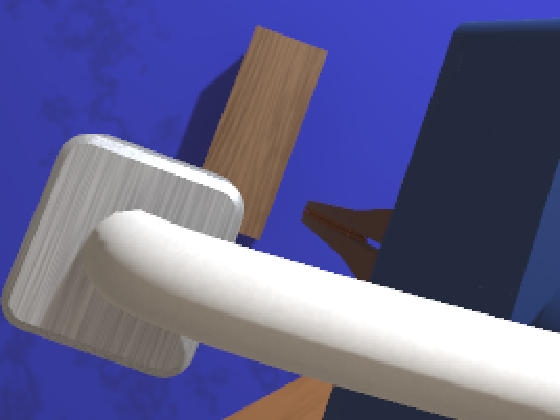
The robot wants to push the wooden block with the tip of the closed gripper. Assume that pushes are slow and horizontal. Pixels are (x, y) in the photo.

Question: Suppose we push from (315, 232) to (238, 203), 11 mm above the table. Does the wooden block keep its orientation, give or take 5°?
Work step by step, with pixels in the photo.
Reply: In the photo, it goes mostly left.
The center of mass is at (259, 132).
The push's line passes below the center of mass.
Pushing left, below the center of mass, turns it clockwise.
Answer: No.
